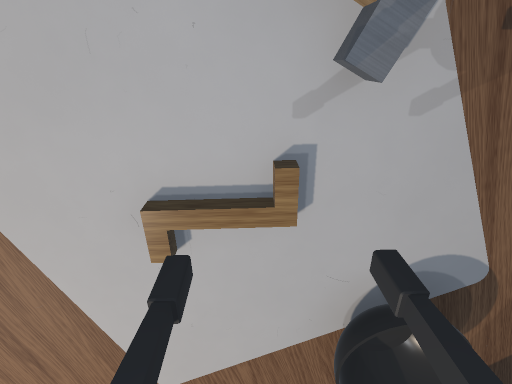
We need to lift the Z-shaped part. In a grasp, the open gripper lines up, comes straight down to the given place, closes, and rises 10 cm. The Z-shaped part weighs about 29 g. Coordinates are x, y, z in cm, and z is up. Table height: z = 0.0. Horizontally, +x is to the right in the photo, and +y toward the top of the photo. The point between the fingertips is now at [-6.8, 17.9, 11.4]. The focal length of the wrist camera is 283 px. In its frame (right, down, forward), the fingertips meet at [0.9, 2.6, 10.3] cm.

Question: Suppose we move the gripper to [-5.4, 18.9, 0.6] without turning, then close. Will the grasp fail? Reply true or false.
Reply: true
